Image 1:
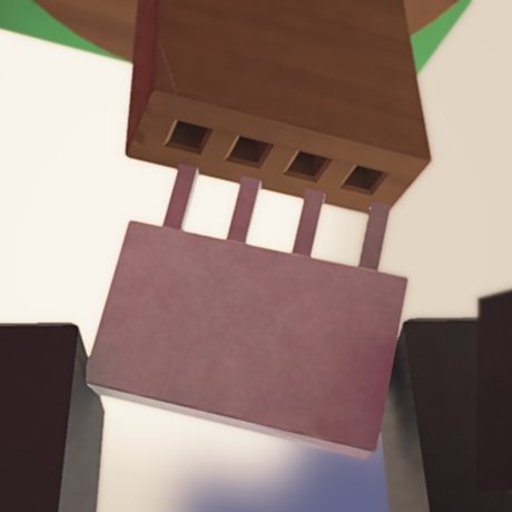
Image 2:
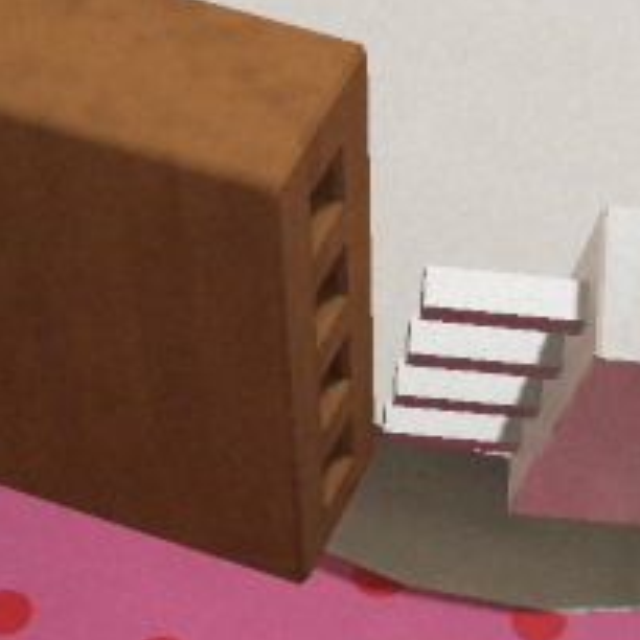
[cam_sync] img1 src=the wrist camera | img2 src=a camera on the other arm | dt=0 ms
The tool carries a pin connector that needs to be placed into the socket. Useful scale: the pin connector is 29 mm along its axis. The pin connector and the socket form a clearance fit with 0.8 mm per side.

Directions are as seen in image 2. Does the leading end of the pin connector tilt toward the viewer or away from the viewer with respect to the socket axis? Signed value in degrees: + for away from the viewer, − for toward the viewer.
-19

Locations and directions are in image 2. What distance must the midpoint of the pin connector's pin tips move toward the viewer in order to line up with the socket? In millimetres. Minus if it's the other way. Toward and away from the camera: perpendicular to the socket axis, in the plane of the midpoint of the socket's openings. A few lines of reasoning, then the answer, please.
Image 2: leading end at (401, 361), socket at (333, 340)
Image 1: leading end at (283, 188), socket at (278, 159)
Let g be the gap along the axis, d the offset away from image 2's camera, and s the offset downward in image 2
s ≈ 0.0 mm
In image 2 it looks 4.4 mm out along the axis: 0.96 g + 0.28 d = 4.4
In image 1 it looks 0.4 mm across the axis (right is positive): -0.97 d - 0.26 s = 0.4
Solving: g = 4.7 mm, d = -0.4 mm
So: -0.4

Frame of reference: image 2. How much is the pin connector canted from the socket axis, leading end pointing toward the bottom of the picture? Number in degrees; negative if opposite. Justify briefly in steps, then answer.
Leading end at (401, 361)
10 mm back along its center line: (559, 377)
If it were straight, that would be at (552, 407)
The difference has a component of 31.9 px toward the top of the picture
At about 16.18 px/mm, that's 31.9 / 16.18 = 2.0 mm
Its rear end leans asin(2.0 / 10) = 12° that way, so its leading end points toward the bottom of the picture
So: 12

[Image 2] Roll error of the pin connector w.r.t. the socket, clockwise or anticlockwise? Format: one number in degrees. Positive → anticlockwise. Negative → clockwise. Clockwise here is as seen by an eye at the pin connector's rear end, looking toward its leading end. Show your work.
Across its leading end, its midline runs from (400, 380) to (402, 343)
Matched to the socket, that would run from (401, 376) to (402, 347)
So it's rolled about 21° anticlockwise
So: 21
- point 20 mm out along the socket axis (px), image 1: (284, 292)
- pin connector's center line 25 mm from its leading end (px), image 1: (236, 384)
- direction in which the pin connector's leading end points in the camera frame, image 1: [0.24, -0.93, 0.28]
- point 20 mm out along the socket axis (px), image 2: (633, 432)
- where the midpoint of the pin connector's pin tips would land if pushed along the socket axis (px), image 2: (331, 340)
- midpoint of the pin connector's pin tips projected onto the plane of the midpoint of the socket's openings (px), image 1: (281, 158)
